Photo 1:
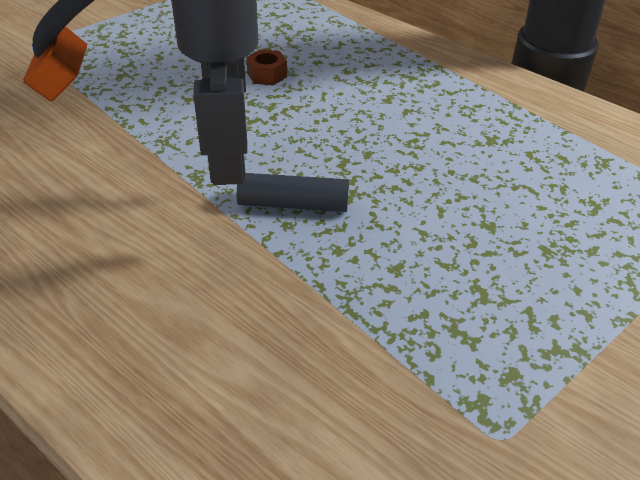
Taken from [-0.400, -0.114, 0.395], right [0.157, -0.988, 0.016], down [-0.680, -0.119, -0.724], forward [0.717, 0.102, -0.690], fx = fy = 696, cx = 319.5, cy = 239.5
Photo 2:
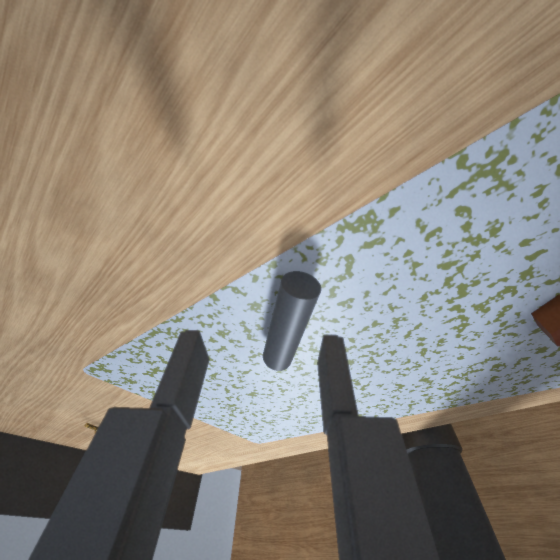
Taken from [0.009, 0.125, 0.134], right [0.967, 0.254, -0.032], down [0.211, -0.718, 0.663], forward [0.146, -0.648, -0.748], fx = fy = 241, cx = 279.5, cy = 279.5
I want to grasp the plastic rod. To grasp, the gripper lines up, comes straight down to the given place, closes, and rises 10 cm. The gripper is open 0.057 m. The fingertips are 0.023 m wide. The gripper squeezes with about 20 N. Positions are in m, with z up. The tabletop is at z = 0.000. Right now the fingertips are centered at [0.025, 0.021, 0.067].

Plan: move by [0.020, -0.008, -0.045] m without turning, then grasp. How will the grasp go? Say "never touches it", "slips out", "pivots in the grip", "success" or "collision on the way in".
slips out

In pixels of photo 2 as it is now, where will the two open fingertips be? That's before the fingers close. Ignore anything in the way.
[253, 299] and [338, 302]

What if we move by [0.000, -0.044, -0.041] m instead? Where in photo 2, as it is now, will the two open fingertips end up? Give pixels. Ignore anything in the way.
[216, 330] and [293, 332]

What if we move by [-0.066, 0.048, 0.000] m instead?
[10, 232] and [181, 236]

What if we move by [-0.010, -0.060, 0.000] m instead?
[184, 392] and [271, 395]

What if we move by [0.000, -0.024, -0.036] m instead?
[217, 318] and [301, 321]
